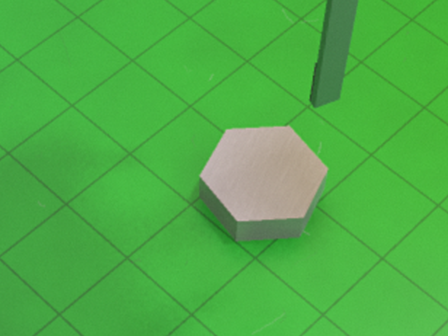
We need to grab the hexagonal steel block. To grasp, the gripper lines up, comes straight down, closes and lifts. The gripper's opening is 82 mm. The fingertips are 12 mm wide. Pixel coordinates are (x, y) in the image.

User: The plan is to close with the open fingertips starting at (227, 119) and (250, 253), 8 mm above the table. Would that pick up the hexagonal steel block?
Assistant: Yes
